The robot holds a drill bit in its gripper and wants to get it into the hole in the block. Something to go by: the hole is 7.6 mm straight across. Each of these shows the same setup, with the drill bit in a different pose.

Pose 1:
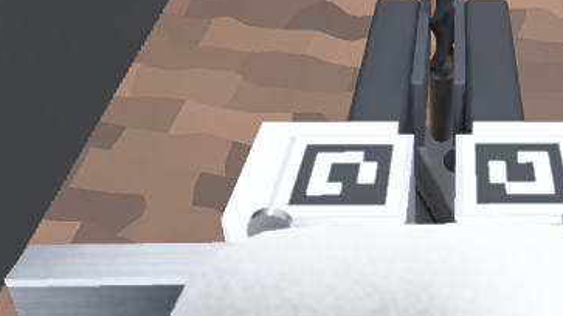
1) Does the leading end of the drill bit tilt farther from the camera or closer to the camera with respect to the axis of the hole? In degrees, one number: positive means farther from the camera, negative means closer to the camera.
+3

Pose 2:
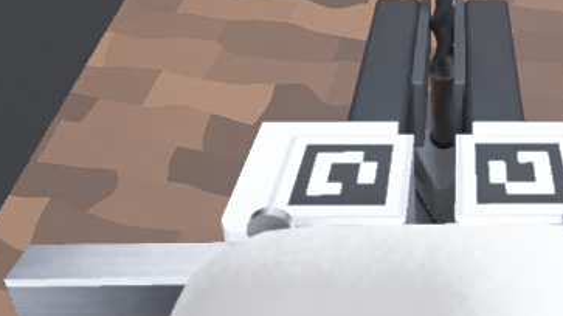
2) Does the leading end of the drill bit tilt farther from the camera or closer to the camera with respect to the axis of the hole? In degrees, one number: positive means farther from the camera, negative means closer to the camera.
0

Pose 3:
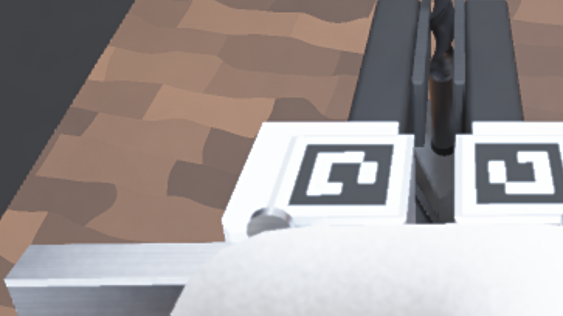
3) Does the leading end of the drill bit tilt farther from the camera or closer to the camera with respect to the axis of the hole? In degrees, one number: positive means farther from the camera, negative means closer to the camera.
0
